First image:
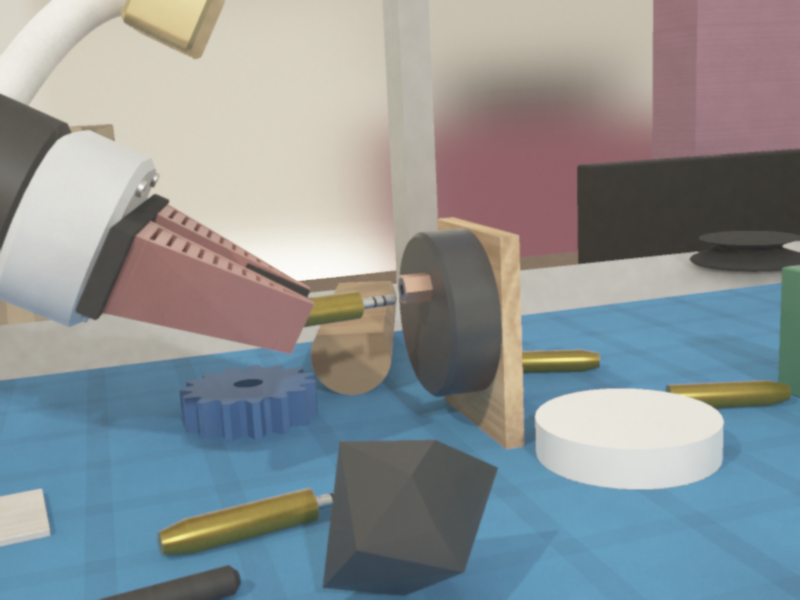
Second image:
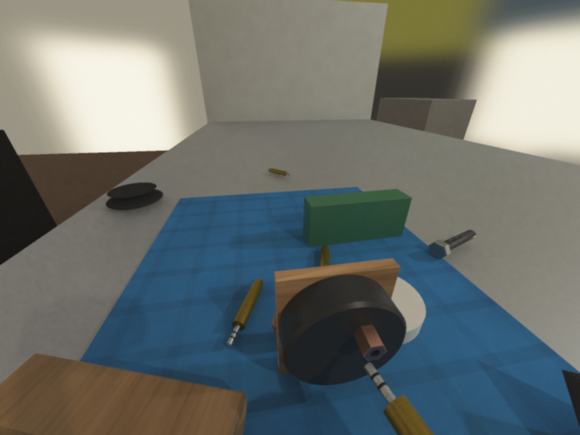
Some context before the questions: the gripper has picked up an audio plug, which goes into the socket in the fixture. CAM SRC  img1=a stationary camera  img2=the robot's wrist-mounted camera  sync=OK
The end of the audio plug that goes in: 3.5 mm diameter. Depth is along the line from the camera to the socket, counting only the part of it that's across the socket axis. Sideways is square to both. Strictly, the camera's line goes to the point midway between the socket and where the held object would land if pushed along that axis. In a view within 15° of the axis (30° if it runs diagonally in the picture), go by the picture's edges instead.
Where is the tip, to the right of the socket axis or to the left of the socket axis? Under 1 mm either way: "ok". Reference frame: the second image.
Left

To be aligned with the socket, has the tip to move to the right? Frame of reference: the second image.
Yes

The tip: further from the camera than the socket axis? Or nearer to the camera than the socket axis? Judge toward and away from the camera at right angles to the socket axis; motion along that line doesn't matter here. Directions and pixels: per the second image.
Further

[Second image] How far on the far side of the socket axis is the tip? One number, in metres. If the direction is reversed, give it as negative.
0.002

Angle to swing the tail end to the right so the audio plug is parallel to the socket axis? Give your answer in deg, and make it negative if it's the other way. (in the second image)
-12

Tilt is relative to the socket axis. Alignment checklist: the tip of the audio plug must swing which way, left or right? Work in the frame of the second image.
right
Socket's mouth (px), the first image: [402, 289]
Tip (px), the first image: [394, 299]
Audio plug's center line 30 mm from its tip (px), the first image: [312, 311]
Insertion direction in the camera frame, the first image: [0.95, -0.11, 0.29]
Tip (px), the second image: [367, 364]
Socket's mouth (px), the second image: [375, 353]
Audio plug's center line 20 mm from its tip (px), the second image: [409, 425]
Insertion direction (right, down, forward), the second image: [-0.17, -0.47, 0.87]
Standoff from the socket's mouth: 0.002 m
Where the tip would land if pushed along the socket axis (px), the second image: [365, 360]
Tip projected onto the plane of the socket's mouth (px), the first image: [399, 298]

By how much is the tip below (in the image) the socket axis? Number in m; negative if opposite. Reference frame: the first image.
0.003

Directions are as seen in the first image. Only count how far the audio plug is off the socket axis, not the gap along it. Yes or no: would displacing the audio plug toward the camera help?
Yes

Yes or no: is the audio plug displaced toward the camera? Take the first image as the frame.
No
